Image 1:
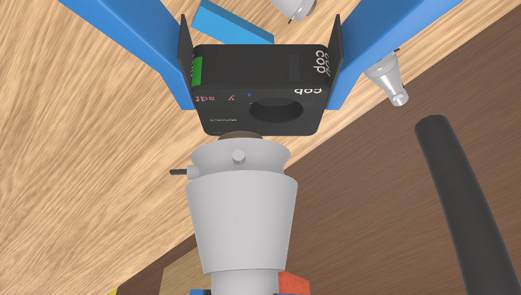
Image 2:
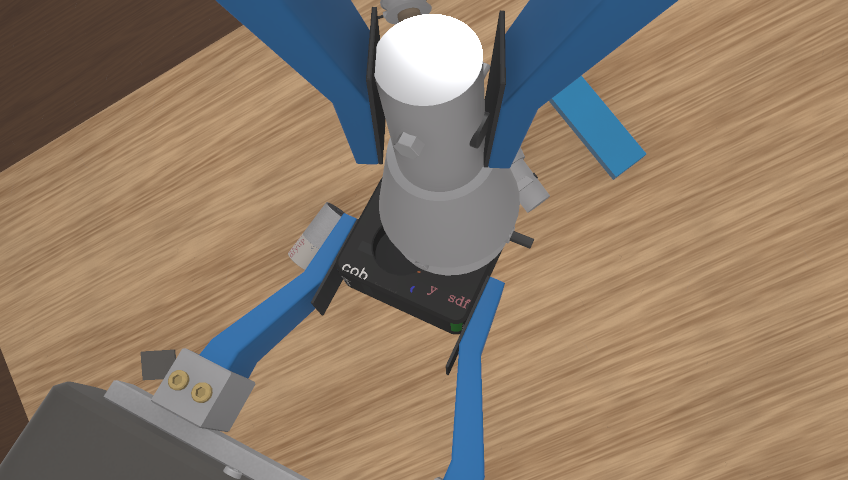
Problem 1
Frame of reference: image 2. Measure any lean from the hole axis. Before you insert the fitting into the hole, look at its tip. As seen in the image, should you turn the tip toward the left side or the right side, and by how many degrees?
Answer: The left side, 3 degrees

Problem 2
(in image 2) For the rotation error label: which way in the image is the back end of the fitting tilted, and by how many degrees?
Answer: Left, 3°

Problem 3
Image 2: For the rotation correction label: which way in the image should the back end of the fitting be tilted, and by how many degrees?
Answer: Right, 3°

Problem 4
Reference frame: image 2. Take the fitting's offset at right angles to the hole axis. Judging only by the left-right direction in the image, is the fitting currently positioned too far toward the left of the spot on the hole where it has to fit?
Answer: No

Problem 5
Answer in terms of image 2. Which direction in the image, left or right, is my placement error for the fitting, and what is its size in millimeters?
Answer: Right, 15.8 mm

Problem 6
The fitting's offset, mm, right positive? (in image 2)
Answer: 15.8 mm

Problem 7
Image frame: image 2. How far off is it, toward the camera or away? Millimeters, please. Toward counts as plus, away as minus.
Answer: -1.8 mm

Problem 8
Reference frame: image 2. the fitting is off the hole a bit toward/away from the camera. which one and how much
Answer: away, 1.8 mm
